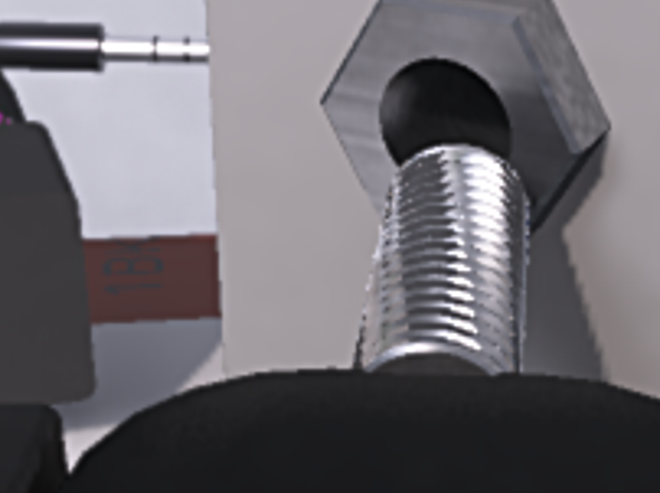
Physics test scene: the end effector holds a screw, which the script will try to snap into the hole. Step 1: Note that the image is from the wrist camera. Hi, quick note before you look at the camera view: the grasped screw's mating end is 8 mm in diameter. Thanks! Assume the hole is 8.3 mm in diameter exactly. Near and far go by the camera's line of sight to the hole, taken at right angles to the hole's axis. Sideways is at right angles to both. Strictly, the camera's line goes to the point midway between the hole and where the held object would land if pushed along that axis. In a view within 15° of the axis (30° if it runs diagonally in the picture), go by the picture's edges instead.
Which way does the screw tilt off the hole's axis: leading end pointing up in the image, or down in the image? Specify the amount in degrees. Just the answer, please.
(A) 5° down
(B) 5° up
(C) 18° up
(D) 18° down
C

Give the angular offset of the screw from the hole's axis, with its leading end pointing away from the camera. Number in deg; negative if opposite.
13

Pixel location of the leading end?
(457, 207)

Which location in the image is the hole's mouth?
(444, 128)

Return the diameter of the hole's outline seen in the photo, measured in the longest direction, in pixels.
148

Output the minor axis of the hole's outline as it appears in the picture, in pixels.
123

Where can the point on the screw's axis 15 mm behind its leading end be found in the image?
(440, 350)

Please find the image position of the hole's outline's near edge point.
(493, 89)

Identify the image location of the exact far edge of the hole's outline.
(397, 166)

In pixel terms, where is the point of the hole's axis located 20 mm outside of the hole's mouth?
(264, 263)

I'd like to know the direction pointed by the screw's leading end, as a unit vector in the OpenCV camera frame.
[0.00, -0.54, 0.84]

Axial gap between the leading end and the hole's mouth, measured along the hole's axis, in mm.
4.2 mm

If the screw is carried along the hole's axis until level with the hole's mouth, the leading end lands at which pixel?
(489, 180)

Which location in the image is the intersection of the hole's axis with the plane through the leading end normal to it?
(411, 153)

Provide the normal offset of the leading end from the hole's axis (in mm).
3.8
